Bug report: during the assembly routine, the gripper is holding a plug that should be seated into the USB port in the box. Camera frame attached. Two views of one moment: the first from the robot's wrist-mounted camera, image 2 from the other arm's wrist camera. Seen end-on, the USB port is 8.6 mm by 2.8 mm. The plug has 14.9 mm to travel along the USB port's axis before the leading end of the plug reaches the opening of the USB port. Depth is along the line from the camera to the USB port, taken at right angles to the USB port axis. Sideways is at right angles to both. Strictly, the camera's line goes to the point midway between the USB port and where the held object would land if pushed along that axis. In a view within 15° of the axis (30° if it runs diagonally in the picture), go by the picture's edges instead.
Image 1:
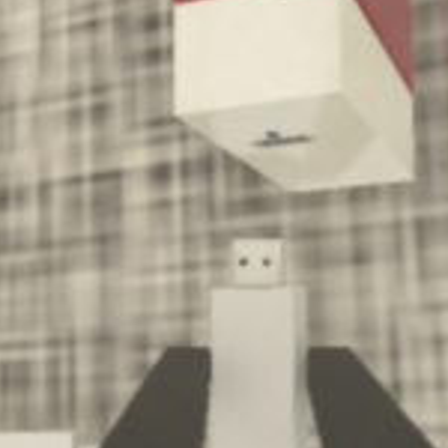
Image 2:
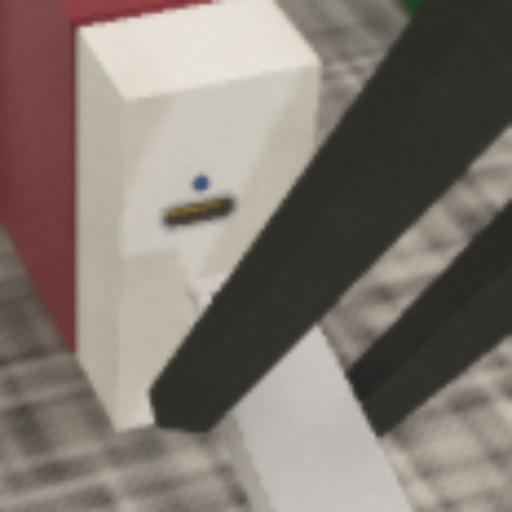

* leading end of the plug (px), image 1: (257, 239)
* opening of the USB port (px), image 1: (282, 141)
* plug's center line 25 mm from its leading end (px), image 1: (258, 412)
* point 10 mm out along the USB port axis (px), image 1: (283, 207)
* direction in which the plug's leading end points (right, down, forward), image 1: [0.00, -1.00, 0.02]
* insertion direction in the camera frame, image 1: [-0.01, -0.99, 0.14]
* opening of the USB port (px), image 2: (198, 212)
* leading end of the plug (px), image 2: (222, 280)
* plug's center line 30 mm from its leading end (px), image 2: (320, 484)
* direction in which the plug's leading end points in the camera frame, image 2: [-0.26, -0.74, 0.61]
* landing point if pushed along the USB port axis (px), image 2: (172, 202)
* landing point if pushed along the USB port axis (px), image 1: (256, 140)

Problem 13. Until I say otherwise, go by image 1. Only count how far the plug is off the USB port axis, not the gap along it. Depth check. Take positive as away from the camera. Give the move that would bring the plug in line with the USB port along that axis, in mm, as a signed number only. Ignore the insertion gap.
+1

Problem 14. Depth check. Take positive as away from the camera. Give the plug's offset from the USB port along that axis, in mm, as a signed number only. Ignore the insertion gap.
-1

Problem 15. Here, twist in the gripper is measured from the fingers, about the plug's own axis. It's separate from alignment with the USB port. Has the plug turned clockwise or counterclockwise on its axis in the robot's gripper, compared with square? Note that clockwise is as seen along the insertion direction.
counterclockwise

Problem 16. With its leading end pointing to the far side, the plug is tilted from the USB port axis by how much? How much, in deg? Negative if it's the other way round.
-7

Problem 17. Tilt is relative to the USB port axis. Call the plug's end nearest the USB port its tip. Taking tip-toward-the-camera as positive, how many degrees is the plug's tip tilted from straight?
7 degrees
